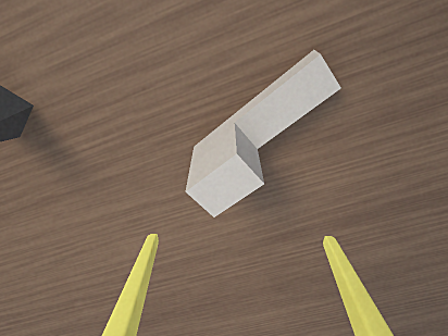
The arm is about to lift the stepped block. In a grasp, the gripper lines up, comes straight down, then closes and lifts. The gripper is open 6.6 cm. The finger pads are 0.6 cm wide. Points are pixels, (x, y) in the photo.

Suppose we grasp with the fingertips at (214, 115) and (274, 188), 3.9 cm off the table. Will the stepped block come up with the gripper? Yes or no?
Yes
